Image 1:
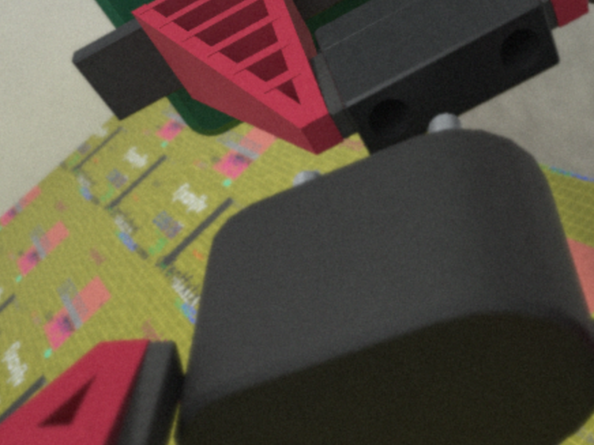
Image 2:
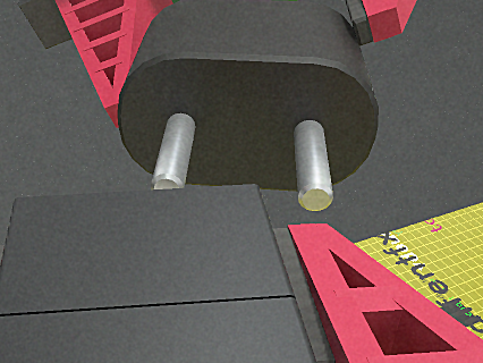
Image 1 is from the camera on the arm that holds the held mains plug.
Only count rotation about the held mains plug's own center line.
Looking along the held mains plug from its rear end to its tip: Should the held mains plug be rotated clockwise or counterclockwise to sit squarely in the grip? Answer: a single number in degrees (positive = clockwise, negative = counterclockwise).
23

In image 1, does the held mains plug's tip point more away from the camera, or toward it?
Away
